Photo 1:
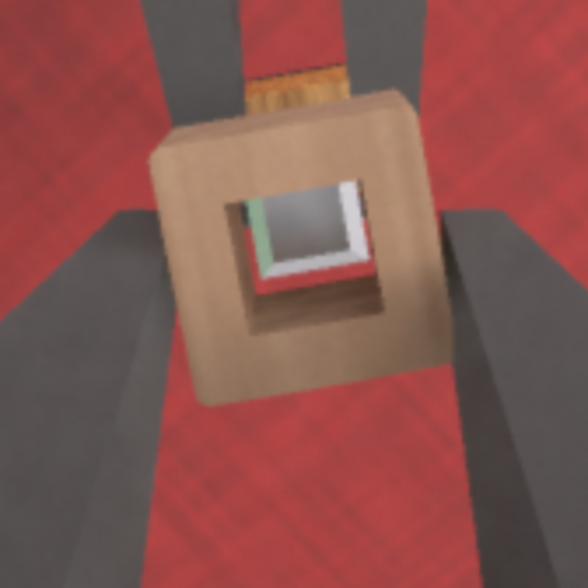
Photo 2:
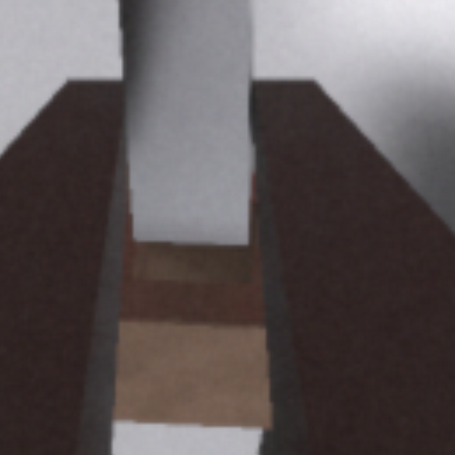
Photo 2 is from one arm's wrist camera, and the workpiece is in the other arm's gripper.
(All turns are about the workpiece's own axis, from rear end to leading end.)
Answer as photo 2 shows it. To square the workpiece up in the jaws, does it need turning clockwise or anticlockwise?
anticlockwise
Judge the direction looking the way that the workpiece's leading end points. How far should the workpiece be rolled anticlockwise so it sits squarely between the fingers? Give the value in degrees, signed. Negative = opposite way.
-10
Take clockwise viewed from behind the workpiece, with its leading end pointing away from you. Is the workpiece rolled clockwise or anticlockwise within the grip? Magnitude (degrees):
10° anticlockwise
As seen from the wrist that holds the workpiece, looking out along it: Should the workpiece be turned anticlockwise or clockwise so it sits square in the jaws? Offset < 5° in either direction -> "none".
clockwise
